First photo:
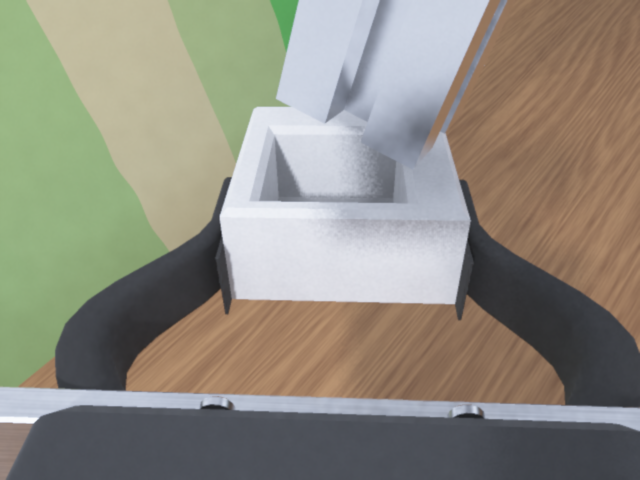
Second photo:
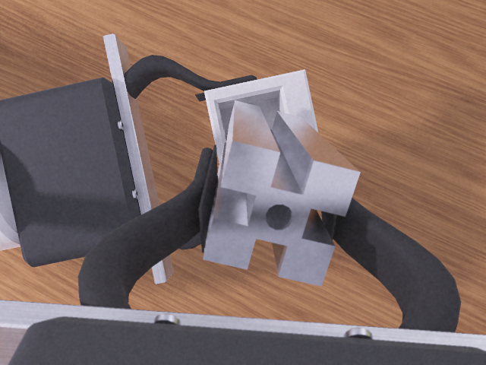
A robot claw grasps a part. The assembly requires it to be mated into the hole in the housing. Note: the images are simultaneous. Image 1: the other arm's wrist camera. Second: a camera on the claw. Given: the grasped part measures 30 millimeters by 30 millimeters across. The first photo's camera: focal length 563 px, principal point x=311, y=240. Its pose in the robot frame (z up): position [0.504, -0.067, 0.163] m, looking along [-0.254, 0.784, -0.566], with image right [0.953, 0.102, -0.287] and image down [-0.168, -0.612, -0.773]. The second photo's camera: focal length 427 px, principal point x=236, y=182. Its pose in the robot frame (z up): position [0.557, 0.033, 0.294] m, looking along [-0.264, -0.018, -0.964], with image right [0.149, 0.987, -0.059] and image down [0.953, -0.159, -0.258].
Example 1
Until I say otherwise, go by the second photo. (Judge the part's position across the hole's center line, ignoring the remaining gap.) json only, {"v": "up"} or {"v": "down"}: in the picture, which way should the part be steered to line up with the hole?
{"v": "up"}
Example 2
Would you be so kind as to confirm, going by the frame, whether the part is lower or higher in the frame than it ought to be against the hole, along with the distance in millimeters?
Lower, 8.0 mm
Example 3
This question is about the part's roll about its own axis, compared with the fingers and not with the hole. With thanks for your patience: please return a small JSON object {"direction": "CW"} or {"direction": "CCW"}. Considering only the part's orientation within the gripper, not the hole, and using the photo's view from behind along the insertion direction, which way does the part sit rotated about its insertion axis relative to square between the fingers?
{"direction": "CW"}
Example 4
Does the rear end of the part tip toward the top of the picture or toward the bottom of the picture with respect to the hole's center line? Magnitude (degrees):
16° down
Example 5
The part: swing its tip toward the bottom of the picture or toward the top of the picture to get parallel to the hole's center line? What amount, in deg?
16° down
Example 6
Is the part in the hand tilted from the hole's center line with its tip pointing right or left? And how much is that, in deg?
1° left
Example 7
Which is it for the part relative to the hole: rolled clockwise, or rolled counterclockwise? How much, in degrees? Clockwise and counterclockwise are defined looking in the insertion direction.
26° clockwise
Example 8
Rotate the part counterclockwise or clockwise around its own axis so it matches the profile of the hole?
Counterclockwise
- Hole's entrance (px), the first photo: x=334, y=160
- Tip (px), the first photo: x=373, y=108
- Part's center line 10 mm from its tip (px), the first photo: x=390, y=63
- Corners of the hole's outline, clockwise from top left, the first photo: x=273, y=128, x=398, y=129, x=409, y=198, x=257, y=197
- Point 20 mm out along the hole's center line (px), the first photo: x=335, y=72
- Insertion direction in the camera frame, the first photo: [0.02, 0.79, 0.61]
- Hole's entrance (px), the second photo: x=255, y=127
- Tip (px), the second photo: x=259, y=141
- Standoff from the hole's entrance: 12.5 mm
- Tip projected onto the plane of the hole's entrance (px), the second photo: x=258, y=144
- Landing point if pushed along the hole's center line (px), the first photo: x=371, y=160
